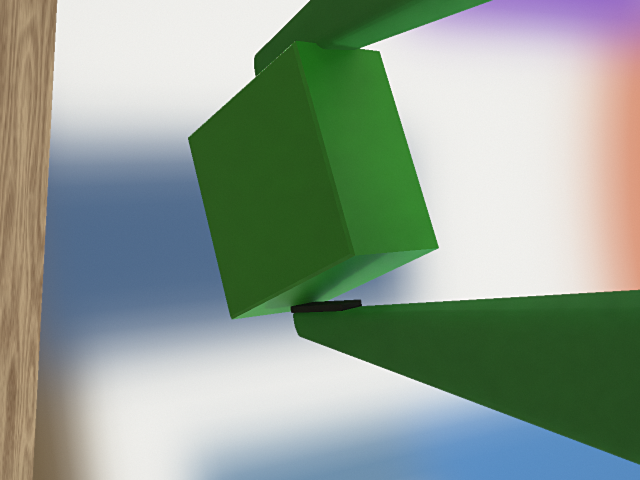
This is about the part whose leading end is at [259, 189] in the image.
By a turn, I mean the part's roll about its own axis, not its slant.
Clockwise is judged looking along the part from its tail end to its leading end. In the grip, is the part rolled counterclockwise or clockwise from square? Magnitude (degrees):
clockwise, 14 deg
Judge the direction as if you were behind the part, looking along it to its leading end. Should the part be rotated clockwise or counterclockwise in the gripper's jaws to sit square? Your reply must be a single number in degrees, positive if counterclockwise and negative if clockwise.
14
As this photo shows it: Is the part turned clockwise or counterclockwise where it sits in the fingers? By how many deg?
counterclockwise, 14 deg
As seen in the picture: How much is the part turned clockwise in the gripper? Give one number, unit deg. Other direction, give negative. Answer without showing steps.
-14
